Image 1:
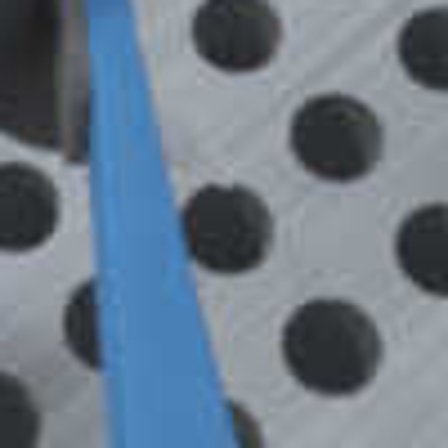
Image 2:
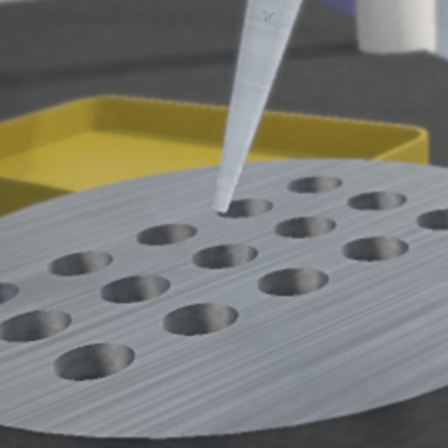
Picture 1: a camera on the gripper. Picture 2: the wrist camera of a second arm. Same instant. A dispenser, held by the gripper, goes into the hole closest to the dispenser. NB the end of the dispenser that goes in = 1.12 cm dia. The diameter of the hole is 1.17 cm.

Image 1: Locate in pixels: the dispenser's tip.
(227, 177)

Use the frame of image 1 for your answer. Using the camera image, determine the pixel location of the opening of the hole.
(225, 228)

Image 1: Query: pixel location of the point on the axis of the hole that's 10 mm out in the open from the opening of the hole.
(232, 204)

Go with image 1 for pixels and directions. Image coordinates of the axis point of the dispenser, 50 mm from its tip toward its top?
(77, 82)

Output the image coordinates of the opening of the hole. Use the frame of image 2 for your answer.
(224, 256)

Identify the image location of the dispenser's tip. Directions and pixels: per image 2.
(219, 209)

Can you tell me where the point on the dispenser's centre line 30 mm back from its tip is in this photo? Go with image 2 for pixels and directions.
(267, 28)

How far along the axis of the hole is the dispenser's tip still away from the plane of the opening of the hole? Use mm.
9.5 mm

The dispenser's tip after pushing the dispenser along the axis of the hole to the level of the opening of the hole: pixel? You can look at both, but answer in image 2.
(226, 263)

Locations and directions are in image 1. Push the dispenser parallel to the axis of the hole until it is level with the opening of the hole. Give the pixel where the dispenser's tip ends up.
(220, 200)

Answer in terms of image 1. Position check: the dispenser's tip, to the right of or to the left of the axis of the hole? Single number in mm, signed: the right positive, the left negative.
-1.5

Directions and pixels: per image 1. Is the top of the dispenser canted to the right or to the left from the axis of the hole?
Left

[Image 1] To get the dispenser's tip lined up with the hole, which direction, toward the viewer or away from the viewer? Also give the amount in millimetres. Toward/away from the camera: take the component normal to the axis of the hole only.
Toward, 3.1 mm

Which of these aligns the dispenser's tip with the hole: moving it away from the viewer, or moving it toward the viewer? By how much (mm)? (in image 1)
Toward, 3.1 mm

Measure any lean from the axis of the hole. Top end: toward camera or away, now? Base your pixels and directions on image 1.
toward
